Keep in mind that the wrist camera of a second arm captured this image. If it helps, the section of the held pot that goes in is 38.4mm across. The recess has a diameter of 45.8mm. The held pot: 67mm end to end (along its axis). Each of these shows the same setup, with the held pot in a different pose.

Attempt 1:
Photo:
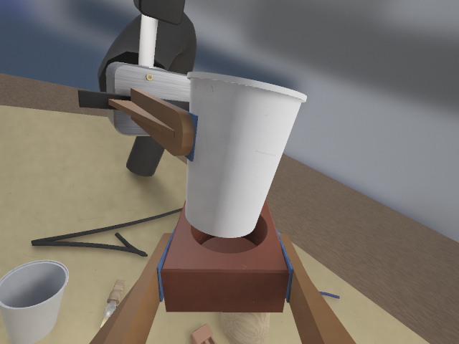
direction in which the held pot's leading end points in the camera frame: [-0.19, 0.94, 0.30]

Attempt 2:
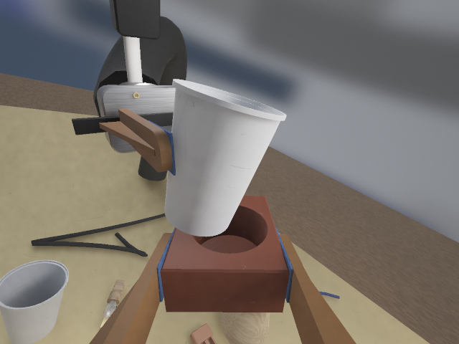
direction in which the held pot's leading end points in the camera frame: [-0.29, 0.88, 0.39]

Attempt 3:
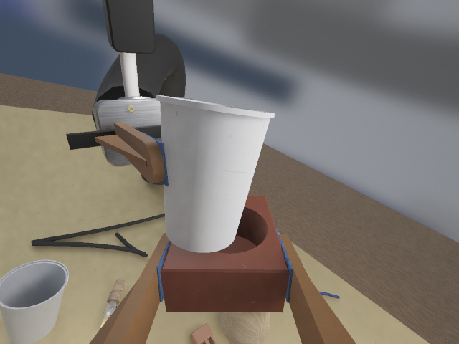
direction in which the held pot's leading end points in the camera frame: [-0.15, 0.94, 0.30]

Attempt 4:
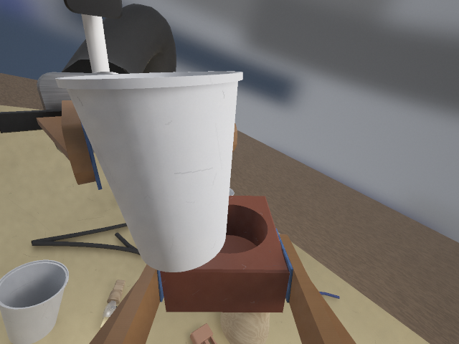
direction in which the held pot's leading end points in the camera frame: [0.02, 0.90, 0.44]

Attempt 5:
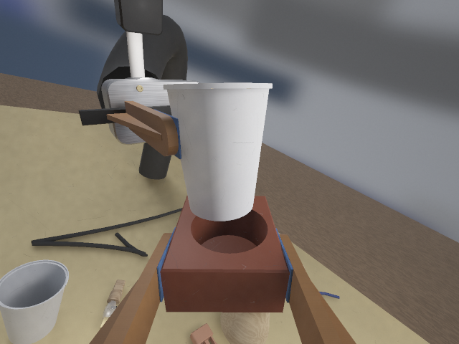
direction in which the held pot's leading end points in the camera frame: [0.01, 0.93, 0.36]
